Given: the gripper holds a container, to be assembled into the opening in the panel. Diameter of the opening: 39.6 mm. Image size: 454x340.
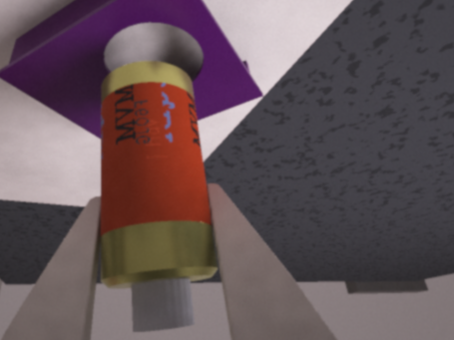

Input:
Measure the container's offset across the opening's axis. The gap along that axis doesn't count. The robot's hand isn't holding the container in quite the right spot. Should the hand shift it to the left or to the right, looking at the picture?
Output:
It should shift it to the right.

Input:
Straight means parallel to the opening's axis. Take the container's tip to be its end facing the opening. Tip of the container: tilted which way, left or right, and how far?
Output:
4° to the left

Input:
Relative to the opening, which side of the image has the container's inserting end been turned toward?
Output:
Left

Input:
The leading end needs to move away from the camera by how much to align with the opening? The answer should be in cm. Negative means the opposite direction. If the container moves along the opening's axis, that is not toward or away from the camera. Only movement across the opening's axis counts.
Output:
-0.17

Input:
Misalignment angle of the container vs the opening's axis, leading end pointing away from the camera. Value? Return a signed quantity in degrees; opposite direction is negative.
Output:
-5

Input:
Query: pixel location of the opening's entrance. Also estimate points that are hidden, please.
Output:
[154, 63]

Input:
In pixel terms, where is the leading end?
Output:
[147, 86]

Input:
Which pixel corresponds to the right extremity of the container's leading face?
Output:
[186, 85]

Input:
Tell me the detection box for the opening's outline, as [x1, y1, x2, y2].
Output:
[104, 22, 203, 94]

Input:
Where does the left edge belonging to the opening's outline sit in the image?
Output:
[104, 61]

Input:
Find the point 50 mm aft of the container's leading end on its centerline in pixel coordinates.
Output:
[156, 213]

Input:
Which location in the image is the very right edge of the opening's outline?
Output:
[203, 64]

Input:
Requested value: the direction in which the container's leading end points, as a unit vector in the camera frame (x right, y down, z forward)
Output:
[-0.11, -0.90, 0.43]

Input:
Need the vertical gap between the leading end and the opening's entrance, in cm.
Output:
1.09 cm

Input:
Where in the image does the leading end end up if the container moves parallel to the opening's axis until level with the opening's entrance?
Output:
[147, 65]

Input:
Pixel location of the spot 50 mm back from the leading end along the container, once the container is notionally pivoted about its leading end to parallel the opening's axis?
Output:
[146, 209]

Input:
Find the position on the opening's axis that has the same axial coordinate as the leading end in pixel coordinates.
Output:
[154, 83]

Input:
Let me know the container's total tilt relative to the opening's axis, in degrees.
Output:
6°
